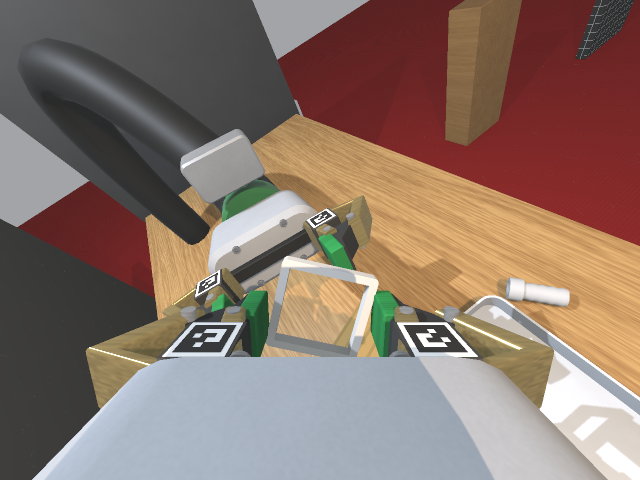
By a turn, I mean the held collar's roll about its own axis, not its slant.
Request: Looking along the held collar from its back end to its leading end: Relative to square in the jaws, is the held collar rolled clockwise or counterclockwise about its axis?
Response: Clockwise
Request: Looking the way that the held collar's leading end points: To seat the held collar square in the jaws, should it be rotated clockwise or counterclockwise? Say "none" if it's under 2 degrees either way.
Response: Counterclockwise
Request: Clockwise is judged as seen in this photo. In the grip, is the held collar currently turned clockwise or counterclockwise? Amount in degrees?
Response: Clockwise, 13 degrees
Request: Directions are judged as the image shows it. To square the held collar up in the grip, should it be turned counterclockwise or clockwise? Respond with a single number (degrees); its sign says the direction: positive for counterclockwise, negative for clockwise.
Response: 13
